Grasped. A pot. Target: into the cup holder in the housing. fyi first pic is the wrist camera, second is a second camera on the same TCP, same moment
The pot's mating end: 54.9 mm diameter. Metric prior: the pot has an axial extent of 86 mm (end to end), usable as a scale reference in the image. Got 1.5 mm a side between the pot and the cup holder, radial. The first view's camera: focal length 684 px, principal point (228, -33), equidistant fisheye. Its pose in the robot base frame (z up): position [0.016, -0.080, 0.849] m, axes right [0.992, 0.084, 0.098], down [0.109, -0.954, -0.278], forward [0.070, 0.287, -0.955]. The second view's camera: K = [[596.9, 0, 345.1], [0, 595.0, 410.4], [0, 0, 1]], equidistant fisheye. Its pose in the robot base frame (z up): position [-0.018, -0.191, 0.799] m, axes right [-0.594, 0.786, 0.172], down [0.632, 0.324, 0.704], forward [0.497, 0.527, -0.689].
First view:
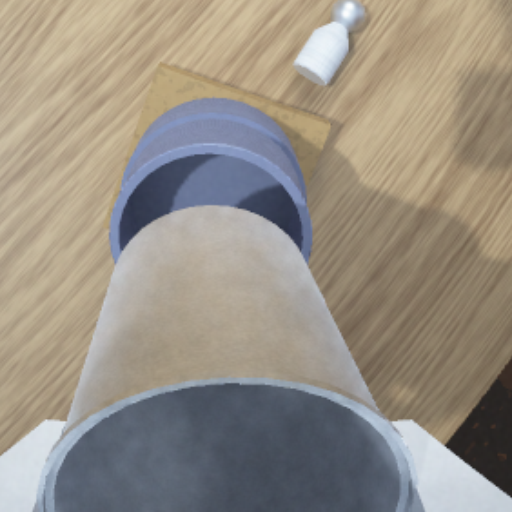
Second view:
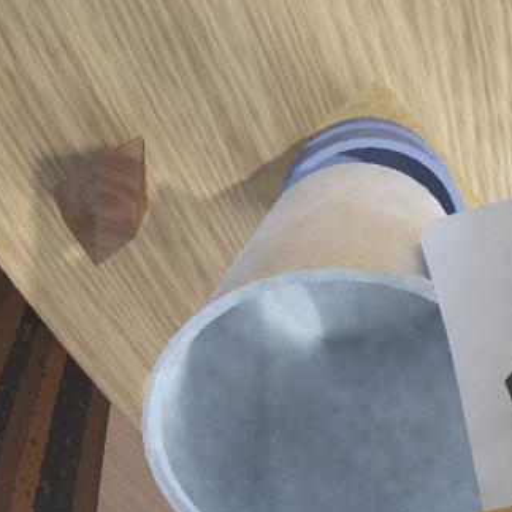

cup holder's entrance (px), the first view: (210, 240)
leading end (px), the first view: (211, 296)
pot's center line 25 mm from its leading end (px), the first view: (214, 342)
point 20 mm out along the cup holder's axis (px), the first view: (208, 267)
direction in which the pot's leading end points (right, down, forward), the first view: [-0.06, 0.00, 1.00]
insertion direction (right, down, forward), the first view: [0.00, 0.00, 1.00]
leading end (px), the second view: (357, 258)
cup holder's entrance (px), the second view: (370, 234)
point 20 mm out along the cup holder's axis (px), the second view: (371, 252)
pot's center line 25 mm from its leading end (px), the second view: (354, 295)
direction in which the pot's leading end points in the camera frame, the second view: [0.05, -0.58, 0.82]
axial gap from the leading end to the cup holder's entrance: 30.6 mm
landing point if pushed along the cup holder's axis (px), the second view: (357, 230)
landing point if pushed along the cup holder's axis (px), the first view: (213, 252)
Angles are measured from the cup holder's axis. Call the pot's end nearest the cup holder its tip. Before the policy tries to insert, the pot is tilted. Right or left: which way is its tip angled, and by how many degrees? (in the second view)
Right, 2 degrees
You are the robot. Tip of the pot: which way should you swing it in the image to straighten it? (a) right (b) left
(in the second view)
b
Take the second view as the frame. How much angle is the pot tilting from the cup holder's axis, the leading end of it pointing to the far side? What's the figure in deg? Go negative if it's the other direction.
-3
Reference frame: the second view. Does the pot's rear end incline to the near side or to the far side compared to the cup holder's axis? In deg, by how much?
3° to the far side
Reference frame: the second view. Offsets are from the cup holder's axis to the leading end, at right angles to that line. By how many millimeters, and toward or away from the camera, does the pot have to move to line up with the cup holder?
1.5 mm away from the camera.
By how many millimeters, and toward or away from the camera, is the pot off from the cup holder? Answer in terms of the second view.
1.5 mm toward the camera.
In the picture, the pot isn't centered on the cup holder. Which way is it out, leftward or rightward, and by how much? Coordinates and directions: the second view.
Leftward, 4.0 mm
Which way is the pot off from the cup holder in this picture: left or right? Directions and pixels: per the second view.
left
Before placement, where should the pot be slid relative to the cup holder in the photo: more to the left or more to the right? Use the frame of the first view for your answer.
It should be slid more to the left.
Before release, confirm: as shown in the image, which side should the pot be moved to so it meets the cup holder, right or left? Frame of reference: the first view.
Left
